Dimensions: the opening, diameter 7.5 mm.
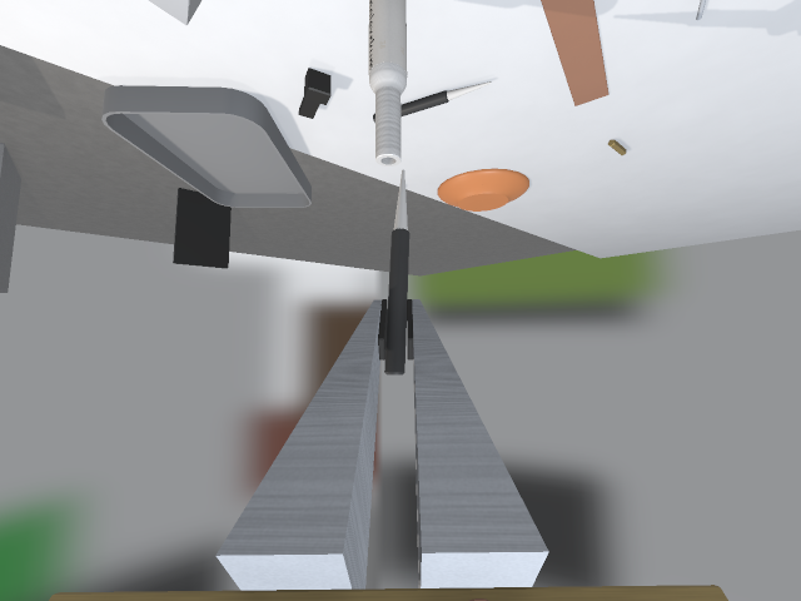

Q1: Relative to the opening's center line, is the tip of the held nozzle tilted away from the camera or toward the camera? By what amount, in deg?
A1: away, 9°
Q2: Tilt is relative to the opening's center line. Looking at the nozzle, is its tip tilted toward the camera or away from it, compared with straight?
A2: away
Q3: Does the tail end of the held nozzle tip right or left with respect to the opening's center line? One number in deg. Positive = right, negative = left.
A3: -3
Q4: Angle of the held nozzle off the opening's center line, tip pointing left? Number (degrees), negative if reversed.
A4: -3
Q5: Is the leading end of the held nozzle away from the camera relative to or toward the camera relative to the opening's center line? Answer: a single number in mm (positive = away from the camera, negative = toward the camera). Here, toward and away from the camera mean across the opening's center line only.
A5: 6
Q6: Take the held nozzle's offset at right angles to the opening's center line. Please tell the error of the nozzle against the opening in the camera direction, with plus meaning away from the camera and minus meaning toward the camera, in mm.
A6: +6 mm
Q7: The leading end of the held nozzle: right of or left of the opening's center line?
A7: right
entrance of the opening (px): (388, 161)
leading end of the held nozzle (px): (403, 170)
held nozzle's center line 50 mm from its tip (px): (399, 261)
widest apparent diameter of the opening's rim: 15 px
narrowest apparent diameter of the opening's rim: 7 px
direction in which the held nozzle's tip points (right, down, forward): [0.03, -0.96, 0.27]
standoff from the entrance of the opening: 2 mm
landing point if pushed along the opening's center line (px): (403, 167)
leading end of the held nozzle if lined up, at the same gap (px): (388, 164)
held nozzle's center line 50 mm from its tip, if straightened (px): (404, 265)
